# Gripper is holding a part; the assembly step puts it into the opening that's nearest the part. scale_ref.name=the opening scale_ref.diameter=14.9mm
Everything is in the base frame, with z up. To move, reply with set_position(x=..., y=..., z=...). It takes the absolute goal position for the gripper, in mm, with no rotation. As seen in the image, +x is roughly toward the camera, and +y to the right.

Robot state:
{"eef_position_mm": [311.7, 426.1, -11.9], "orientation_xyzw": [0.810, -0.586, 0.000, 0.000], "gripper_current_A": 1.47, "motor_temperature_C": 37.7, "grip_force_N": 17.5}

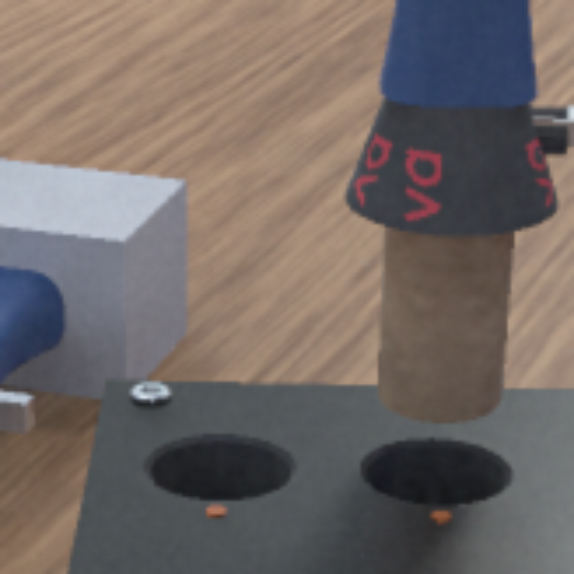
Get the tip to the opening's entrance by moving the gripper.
set_position(x=317.7, y=425.6, z=-17.5)

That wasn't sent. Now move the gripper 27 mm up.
set_position(x=311.7, y=426.1, z=15.1)
